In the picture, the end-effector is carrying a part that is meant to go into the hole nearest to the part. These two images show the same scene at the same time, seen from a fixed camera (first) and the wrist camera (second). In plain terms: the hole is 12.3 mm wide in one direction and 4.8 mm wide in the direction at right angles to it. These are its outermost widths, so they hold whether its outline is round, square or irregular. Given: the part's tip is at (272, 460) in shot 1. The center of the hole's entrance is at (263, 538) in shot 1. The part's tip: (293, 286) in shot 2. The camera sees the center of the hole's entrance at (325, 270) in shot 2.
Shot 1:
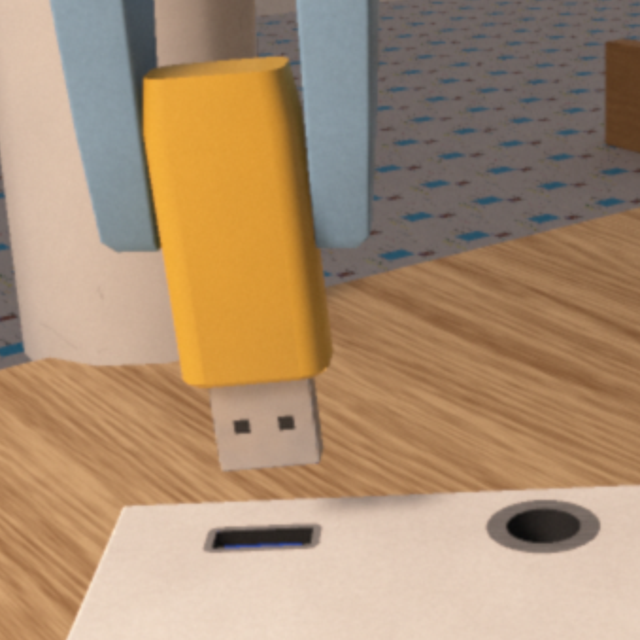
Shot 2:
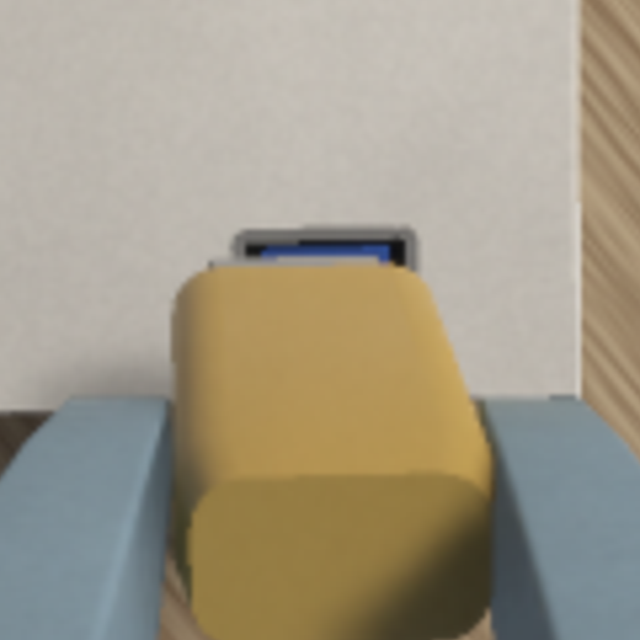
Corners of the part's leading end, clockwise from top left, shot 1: (226, 456), (324, 448), (320, 463), (220, 472)
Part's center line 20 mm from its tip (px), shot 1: (250, 305)
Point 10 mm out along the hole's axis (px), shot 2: (325, 309)
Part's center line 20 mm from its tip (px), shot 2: (310, 379)
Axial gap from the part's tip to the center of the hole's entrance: 11.7 mm
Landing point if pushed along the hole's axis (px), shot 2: (295, 242)
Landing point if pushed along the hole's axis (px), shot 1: (279, 545)
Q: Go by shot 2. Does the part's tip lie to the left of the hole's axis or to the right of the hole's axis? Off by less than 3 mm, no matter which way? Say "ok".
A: ok
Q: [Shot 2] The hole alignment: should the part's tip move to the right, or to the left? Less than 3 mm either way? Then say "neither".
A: neither
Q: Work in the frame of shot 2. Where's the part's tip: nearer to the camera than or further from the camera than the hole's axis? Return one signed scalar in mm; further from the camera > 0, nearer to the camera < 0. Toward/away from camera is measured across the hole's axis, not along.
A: -2.2
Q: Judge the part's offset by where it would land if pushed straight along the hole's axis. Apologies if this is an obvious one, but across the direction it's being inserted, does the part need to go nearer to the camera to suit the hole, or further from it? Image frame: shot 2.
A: further
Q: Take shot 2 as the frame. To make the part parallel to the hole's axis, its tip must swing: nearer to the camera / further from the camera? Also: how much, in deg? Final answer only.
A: 0°
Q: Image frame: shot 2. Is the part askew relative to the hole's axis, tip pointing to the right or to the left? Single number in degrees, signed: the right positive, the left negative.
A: -4
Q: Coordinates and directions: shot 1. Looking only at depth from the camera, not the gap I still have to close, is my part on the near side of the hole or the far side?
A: It's on the near side.
